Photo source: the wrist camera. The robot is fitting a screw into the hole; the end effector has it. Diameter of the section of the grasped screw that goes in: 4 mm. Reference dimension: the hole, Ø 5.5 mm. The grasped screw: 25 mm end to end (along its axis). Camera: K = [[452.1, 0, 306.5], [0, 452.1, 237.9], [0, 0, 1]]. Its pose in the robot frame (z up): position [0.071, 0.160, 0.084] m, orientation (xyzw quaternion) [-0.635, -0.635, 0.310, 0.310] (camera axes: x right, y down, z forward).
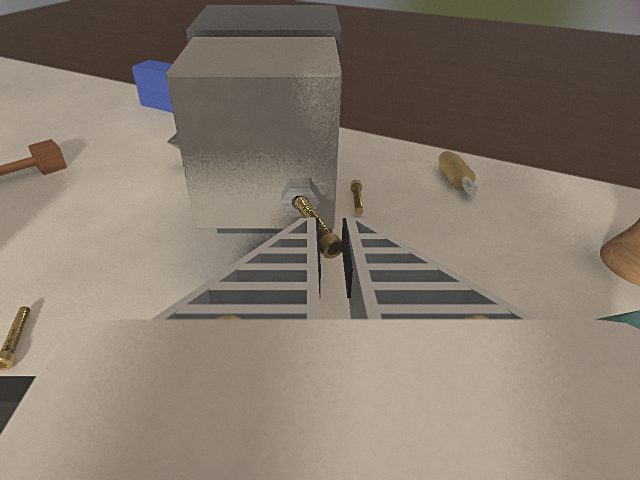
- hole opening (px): [300, 202]
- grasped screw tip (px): [300, 201]
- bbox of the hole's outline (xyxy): [291, 195, 308, 209]
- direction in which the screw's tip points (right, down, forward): [-0.36, -0.58, 0.74]
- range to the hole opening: 14.3 cm
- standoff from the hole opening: 4.9 mm
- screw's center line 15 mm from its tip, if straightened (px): [300, 231]
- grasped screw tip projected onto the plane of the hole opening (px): [300, 192]
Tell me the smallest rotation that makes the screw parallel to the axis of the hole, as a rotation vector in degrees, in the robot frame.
[0, 0, -21]
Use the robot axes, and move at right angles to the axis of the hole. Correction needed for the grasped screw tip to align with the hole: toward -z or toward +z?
-z
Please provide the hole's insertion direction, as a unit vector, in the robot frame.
[-1.00, 0.00, 0.00]
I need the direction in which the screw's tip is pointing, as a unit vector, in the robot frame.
[-0.93, -0.36, 0.00]
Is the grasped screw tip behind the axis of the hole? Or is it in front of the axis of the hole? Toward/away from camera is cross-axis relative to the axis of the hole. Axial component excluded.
in front
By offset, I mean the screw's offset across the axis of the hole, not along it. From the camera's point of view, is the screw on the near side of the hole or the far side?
The near side.
